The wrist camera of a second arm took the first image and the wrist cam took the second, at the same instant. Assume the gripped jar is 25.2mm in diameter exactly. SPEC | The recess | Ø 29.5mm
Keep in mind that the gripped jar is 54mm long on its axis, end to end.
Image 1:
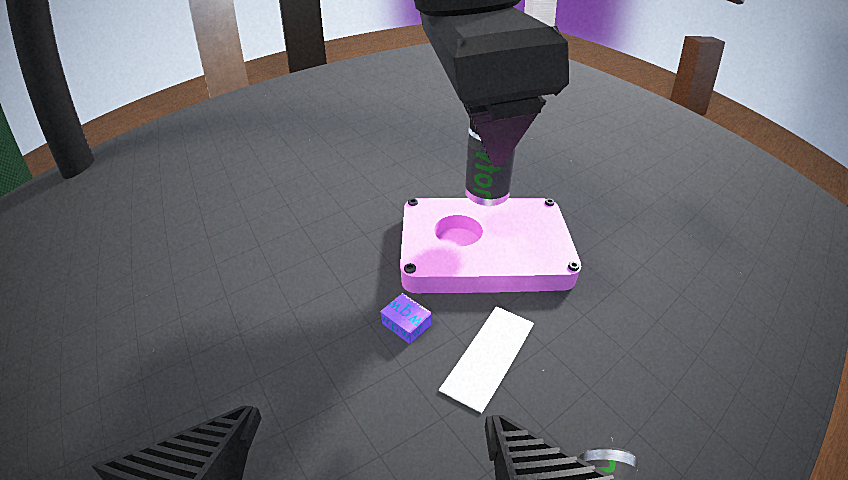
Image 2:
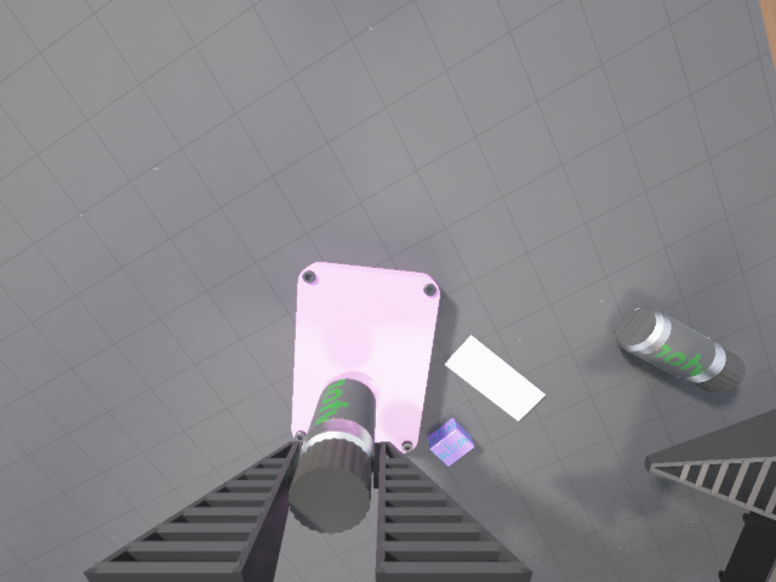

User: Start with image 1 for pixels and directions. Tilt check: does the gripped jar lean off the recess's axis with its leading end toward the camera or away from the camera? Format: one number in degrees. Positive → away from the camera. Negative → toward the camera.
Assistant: +1
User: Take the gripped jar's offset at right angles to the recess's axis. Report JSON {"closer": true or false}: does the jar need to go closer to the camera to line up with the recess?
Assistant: {"closer": true}
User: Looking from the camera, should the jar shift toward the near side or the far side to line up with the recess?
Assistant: Near side
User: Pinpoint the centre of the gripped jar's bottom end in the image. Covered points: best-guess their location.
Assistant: [486, 194]
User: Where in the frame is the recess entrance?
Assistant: [458, 229]
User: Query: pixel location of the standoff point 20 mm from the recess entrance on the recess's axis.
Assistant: [459, 203]
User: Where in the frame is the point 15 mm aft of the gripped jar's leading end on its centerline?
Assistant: [489, 172]
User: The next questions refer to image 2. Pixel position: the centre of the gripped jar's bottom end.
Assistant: [348, 396]
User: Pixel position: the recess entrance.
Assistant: [353, 395]
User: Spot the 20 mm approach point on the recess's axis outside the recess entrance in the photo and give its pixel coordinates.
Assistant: [349, 418]
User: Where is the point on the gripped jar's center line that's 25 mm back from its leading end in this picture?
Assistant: [342, 433]
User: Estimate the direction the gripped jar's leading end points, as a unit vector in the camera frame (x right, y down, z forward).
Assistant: [-0.02, -0.23, 0.97]
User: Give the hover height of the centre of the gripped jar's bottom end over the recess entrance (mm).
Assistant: 25
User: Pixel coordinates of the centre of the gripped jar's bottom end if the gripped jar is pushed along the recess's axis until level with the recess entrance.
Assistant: [354, 370]
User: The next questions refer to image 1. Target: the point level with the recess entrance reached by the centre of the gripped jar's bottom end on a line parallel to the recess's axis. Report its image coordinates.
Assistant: [483, 229]
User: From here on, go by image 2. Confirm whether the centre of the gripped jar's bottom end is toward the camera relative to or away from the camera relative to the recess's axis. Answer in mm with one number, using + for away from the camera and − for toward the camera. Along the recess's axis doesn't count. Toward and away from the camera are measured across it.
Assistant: -15
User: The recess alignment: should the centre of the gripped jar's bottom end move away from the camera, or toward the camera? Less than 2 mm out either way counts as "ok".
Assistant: Away
